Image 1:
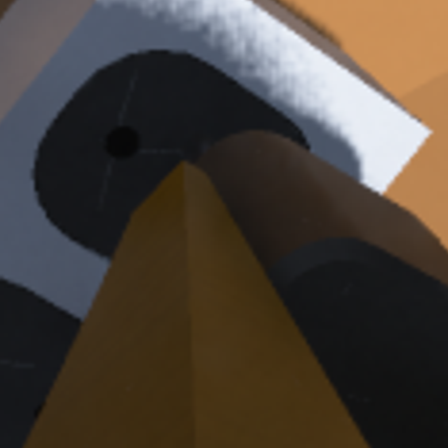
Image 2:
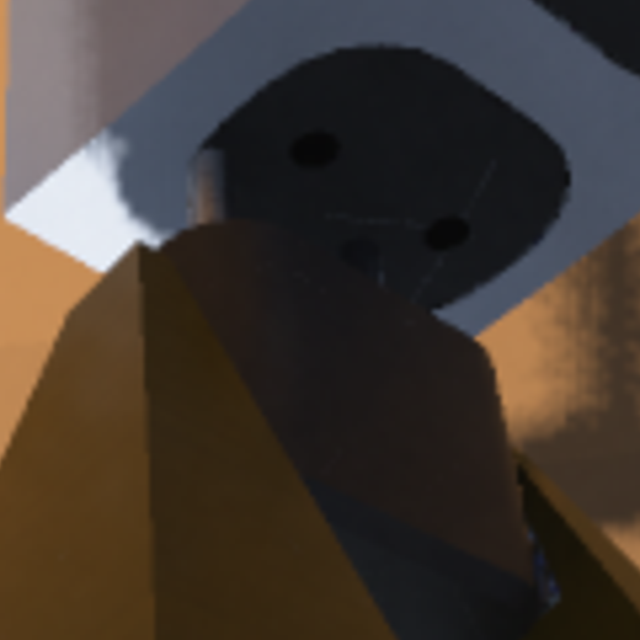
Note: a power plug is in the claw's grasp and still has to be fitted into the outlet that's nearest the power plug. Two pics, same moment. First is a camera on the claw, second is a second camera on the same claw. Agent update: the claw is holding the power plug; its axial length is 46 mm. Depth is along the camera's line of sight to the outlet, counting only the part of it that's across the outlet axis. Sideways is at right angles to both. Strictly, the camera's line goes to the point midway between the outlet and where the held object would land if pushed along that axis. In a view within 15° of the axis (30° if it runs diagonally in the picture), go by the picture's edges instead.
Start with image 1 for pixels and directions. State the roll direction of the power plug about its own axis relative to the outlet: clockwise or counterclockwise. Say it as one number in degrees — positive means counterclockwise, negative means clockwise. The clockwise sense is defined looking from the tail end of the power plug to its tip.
2
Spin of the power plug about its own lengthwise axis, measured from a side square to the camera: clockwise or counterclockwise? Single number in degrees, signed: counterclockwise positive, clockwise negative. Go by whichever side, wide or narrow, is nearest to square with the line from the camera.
21
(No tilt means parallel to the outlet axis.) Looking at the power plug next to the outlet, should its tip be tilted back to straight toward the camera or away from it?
Its tip should be tilted back away from the camera.
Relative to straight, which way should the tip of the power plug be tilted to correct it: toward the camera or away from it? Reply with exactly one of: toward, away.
away
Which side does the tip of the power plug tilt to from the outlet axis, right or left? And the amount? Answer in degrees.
Left, 1°
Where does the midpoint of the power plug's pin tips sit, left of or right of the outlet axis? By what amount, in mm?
Right, 8.6 mm
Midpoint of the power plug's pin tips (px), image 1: x=251, y=177
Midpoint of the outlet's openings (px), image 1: x=177, y=178
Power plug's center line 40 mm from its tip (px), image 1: x=363, y=338
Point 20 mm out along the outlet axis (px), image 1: x=212, y=247
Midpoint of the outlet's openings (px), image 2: x=383, y=193
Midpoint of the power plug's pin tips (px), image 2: x=285, y=207
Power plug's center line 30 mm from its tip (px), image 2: x=310, y=452
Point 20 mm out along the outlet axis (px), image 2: x=416, y=350
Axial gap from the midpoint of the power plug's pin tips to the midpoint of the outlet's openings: 1.7 mm
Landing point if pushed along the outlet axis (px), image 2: x=283, y=195
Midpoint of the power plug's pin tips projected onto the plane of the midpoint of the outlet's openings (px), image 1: x=248, y=172
